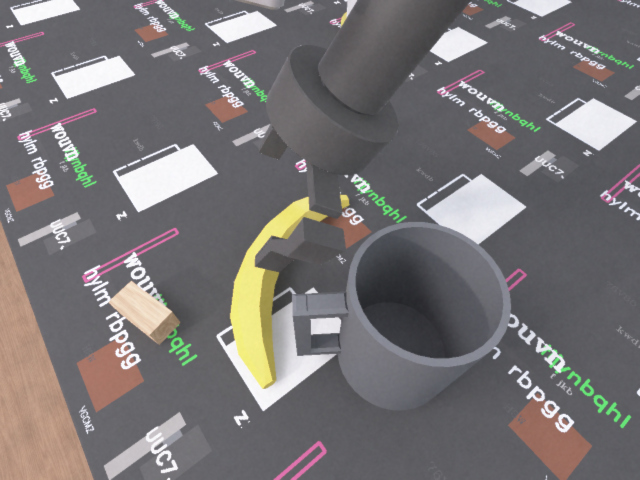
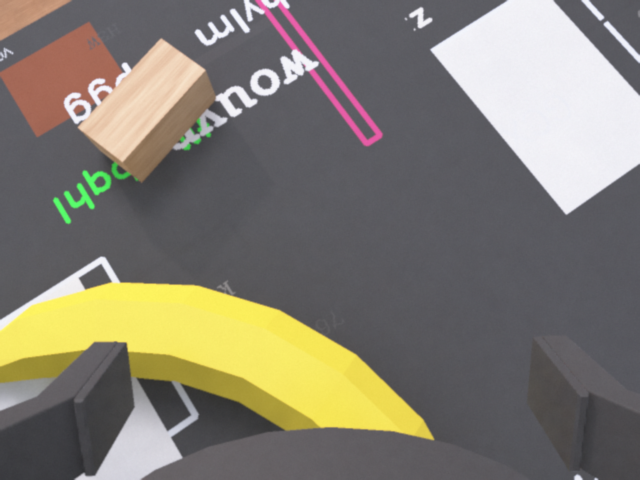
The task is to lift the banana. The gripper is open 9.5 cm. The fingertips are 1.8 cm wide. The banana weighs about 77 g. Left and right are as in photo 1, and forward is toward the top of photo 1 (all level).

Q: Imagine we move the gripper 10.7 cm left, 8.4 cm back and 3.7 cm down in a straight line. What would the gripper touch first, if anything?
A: Nothing
